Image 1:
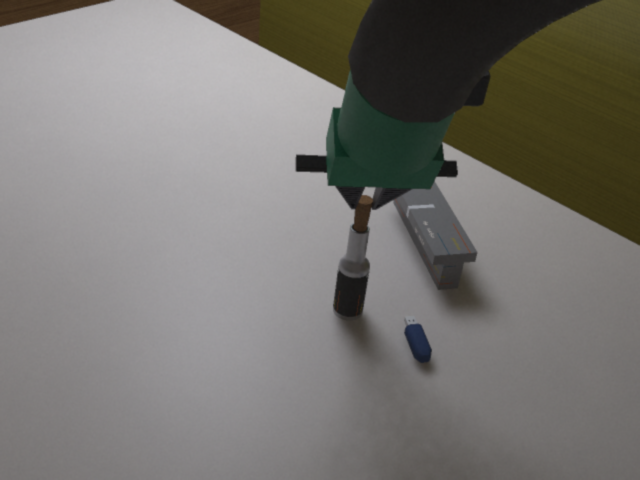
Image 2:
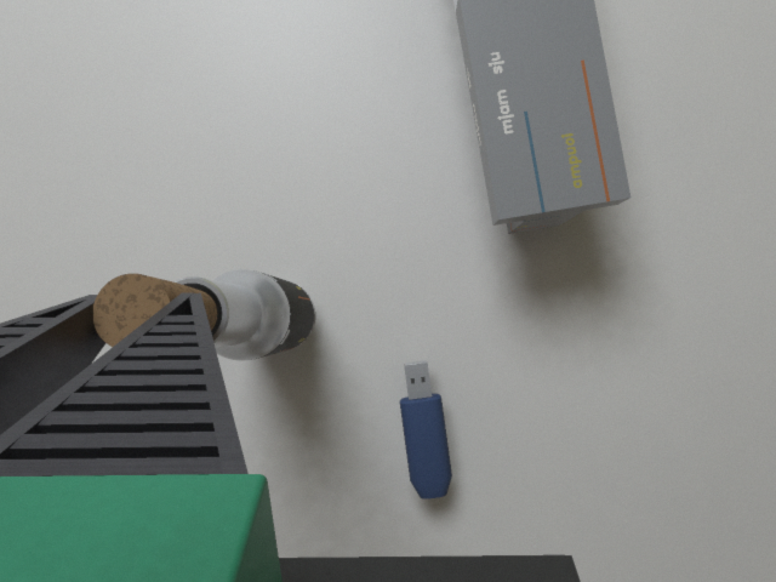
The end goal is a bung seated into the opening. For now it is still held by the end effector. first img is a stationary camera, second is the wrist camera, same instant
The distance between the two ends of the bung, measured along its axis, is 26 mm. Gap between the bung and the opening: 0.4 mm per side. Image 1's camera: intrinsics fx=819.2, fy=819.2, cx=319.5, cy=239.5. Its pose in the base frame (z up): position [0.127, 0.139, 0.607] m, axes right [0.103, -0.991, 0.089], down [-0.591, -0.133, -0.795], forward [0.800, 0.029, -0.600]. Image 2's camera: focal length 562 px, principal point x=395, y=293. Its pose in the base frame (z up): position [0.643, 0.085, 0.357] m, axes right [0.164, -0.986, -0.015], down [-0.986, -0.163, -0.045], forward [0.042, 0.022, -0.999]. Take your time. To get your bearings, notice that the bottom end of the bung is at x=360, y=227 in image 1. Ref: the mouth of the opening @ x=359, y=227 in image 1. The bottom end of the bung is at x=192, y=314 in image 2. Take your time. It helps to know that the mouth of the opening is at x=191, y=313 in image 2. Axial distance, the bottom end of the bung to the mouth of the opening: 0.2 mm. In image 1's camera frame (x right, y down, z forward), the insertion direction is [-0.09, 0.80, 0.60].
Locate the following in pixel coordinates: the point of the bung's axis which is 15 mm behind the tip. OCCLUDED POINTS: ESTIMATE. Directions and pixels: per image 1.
x=362, y=211
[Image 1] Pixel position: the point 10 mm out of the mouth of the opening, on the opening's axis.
x=361, y=217
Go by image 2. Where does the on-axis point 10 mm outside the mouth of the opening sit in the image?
x=171, y=313
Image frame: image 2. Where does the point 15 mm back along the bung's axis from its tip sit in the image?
x=161, y=313
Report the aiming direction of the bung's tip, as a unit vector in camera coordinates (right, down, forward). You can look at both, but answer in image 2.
[0.01, 0.05, 1.00]
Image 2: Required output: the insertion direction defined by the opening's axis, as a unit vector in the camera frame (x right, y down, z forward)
[0.01, 0.04, 1.00]
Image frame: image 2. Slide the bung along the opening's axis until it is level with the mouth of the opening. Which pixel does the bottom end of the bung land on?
x=192, y=314
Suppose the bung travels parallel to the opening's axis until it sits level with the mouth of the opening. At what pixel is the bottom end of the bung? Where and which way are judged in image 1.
x=360, y=227
